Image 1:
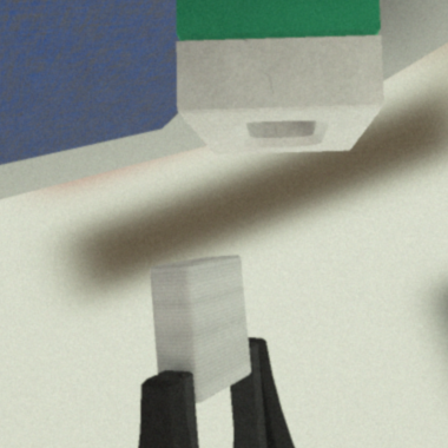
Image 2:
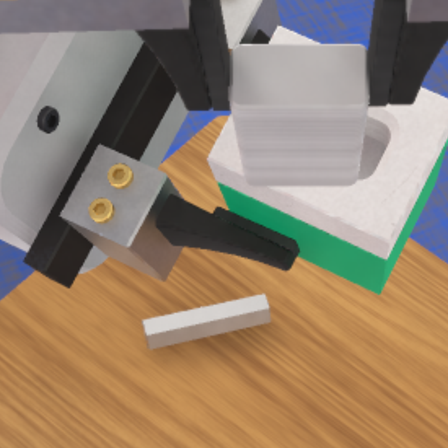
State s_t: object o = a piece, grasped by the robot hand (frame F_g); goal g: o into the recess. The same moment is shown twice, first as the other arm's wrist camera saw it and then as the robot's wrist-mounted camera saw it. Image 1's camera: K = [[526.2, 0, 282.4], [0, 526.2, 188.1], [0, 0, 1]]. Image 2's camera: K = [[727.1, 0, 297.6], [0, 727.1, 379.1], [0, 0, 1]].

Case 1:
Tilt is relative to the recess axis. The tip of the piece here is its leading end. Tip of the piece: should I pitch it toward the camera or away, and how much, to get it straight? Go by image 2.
Away, 3°
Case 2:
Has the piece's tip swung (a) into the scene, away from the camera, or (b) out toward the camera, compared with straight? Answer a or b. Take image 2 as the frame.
b
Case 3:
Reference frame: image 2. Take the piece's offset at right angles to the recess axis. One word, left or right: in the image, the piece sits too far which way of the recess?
left
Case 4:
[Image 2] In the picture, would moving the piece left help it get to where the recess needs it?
No
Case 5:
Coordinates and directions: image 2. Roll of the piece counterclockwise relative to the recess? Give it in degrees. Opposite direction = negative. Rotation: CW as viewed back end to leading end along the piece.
+27
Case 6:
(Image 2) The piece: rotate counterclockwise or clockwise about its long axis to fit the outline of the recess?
clockwise
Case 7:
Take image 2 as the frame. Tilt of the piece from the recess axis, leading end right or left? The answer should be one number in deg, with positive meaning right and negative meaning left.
-3
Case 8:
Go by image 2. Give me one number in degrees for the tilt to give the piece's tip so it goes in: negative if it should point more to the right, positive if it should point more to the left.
-3°
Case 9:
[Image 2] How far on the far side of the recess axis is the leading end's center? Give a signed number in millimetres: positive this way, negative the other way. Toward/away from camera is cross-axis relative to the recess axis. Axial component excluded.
-14
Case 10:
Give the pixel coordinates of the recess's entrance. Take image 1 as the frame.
(281, 135)
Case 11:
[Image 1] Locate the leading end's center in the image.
(197, 260)
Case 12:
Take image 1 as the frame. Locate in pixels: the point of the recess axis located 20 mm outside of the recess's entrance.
(285, 256)
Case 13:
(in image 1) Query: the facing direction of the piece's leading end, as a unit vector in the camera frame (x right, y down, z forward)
[-0.09, -0.99, 0.07]
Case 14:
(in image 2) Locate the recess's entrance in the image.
(332, 130)
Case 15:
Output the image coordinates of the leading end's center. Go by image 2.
(301, 160)
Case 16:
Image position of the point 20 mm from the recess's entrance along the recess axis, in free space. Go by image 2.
(330, 66)
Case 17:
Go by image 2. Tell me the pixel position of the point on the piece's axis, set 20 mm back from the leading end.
(299, 78)
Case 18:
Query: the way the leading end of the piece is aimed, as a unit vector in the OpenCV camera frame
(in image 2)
[0.02, 0.18, 0.98]
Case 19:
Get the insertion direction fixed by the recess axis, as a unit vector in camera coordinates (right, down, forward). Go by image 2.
[0.06, 0.13, 0.99]
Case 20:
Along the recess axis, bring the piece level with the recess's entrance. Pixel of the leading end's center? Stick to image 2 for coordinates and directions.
(308, 210)
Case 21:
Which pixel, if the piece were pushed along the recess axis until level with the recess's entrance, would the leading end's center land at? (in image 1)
(196, 141)
